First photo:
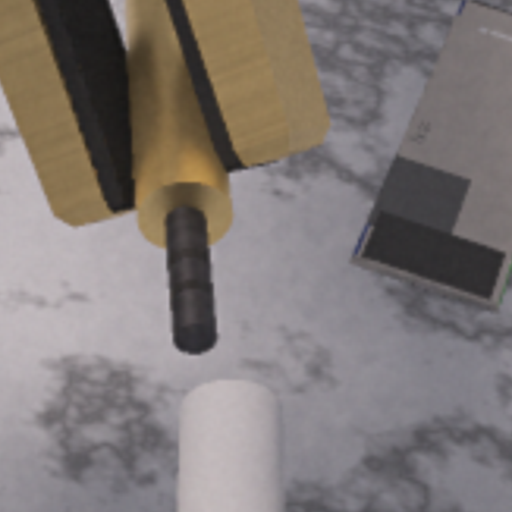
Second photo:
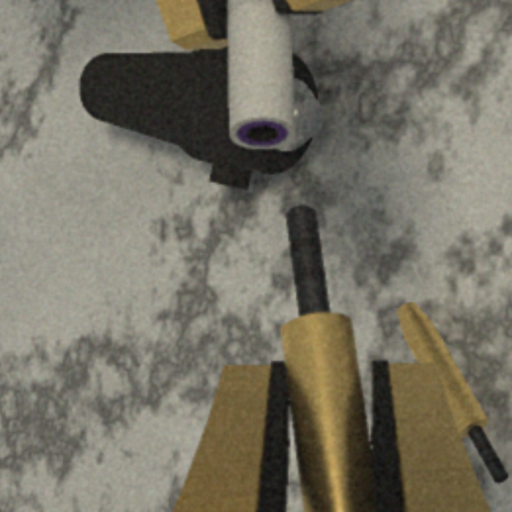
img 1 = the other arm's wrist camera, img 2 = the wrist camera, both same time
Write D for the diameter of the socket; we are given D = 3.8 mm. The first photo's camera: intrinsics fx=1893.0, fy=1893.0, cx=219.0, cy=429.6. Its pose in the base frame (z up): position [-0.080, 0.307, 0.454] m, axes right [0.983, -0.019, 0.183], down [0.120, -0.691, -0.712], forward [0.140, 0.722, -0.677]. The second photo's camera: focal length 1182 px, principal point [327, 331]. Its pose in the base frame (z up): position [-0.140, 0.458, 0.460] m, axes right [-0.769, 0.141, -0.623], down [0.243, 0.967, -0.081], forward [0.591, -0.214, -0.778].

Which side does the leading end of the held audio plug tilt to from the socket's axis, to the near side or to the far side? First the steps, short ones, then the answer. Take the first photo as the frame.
Leading end at [195, 344]
30 mm back along its center line: [174, 89]
If it were straight, that would be at [201, 76]
The difference has a component of 12.1 px to the far side
At about 8.69 px/mm, that's 12.1 / 8.69 = 1.4 mm
Its back end leans asin(1.4 / 30) = 3° that way, so its leading end points to the near side
Answer: near side
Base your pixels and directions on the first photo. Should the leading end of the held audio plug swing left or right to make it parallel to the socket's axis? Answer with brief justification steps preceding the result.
Leading end at [195, 344]
30 mm back along its center line: [174, 89]
If it were straight, that would be at [201, 76]
The difference has a component of 27.4 px left
At about 11.57 px/mm, that's 27.4 / 11.57 = 2.4 mm
Its back end leans asin(2.4 / 30) = 5° that way, so its leading end points right
Answer: left
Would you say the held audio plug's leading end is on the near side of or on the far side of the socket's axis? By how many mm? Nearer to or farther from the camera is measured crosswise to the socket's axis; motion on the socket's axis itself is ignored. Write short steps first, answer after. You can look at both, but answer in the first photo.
The first photo: leading end at [195, 344], socket at [231, 411]
The second photo: leading end at [300, 209], socket at [262, 133]
Let g be the gap along the axis, d the offset away from the first photo's camera, and s the offset to the right in the first photo
s ≈ -2.8 mm
In the first photo it looks 5.1 mm out along the axis: 0.79 g - 0.61 d - 0.01 s = 5.1
In the second photo it looks 8.5 mm out along the axis: 0.87 g + 0.41 d + 0.26 s = 8.5
Solving: g = 9.0 mm, d = 3.4 mm
Answer: 3.4 mm to the far side
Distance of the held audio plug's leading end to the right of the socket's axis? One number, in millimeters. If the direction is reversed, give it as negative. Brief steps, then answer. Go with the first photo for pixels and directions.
Leading end at [195, 344], socket at [231, 411]
Gap along the axis ≈ 9.0 mm
Pushed straight in, it lands at [193, 438]
Its miss has a component of 37.7 px left
Scale that way ≈ 13.69 px/mm
Offset = 37.7 / 13.69 = 2.8 mm
Answer: -2.8
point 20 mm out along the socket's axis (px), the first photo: [233, 211]
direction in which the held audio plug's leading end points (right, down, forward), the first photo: [0.07, 0.77, -0.64]
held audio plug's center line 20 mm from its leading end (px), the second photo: [323, 378]
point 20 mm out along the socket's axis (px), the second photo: [266, 297]
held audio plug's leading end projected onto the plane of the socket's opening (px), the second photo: [297, 138]
